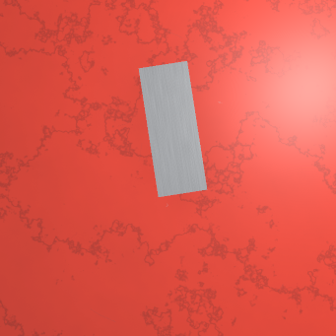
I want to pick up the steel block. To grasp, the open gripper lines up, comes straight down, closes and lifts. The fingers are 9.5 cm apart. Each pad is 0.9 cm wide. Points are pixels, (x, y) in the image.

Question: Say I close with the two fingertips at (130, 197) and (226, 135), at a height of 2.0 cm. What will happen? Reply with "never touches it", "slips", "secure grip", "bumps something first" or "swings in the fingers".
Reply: swings in the fingers
